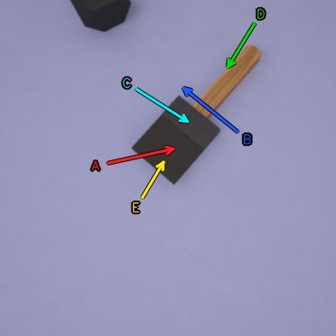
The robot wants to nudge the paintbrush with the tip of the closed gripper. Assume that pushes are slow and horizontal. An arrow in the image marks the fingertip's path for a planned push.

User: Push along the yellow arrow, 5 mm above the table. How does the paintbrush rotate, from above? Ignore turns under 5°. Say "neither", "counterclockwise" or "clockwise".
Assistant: neither
